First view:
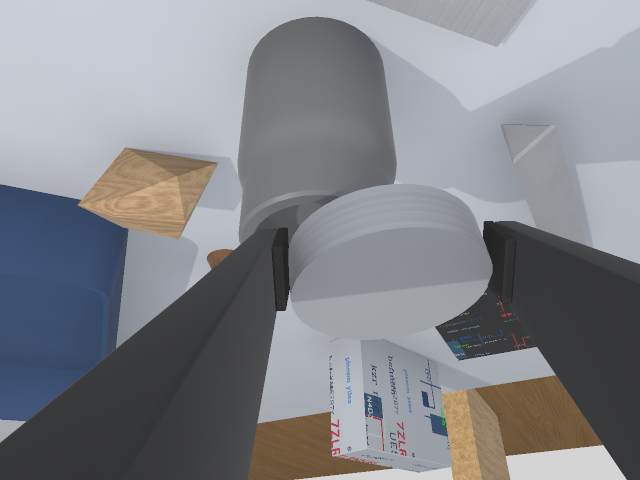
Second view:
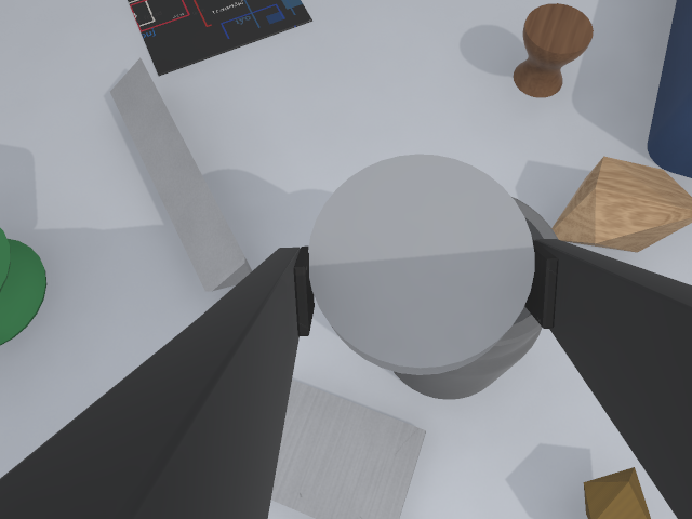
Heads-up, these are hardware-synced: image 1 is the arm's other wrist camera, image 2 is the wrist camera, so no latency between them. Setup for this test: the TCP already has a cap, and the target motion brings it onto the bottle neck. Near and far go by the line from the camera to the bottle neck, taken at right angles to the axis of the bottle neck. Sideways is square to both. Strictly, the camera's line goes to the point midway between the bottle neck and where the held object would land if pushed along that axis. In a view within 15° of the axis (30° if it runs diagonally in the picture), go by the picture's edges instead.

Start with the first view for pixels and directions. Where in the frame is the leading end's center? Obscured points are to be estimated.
(382, 250)
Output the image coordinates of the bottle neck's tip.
(318, 243)
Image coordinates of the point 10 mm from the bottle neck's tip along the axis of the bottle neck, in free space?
(318, 274)
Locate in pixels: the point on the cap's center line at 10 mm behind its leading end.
(389, 281)
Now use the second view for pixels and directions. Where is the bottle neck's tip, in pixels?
(481, 261)
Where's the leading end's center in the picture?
(418, 271)
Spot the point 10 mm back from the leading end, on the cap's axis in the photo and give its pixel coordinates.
(418, 258)
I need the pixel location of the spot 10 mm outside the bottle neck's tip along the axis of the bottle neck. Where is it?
(489, 245)
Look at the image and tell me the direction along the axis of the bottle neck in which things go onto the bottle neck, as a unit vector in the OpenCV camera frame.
[0.02, 0.40, 0.92]
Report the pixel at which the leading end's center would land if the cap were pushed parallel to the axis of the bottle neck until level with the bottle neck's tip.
(416, 279)
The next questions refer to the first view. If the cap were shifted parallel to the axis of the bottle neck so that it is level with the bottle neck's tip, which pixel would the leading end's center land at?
(380, 231)
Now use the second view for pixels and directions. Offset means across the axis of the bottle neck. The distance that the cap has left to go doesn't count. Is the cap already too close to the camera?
Yes
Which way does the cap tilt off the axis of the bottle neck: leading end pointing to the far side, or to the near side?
far side
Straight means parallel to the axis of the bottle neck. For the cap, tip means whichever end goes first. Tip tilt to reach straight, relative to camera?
6° toward the camera.
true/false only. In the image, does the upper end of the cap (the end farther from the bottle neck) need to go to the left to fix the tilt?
false
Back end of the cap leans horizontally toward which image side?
Left
